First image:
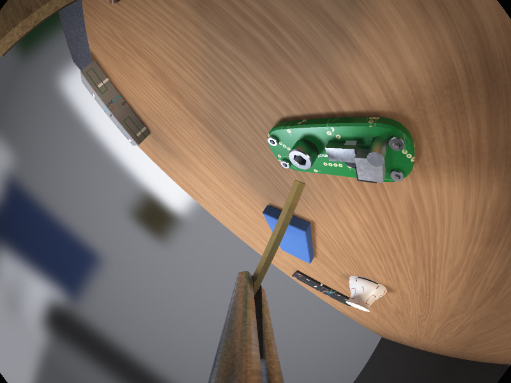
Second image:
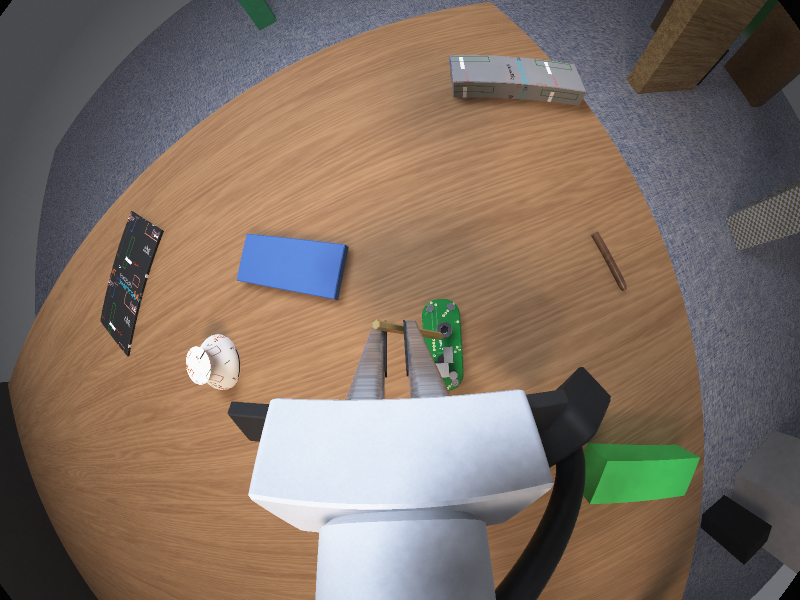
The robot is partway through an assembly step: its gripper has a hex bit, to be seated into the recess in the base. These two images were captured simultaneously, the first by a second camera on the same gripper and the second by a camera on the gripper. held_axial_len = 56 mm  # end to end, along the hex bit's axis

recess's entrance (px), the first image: (299, 160)
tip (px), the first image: (300, 181)
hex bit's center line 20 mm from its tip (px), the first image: (277, 236)
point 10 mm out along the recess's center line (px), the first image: (286, 180)
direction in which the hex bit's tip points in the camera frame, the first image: [0.37, -0.93, -0.06]
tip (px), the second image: (440, 336)
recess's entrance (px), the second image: (444, 329)
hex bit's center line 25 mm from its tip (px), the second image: (416, 331)
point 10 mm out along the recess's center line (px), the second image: (444, 330)
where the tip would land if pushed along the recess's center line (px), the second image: (440, 335)
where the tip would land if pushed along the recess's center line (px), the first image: (309, 166)

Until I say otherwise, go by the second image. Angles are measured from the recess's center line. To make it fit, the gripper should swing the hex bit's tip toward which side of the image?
Left

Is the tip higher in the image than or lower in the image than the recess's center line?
lower

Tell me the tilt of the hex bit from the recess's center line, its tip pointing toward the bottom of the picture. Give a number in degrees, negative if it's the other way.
+7.4
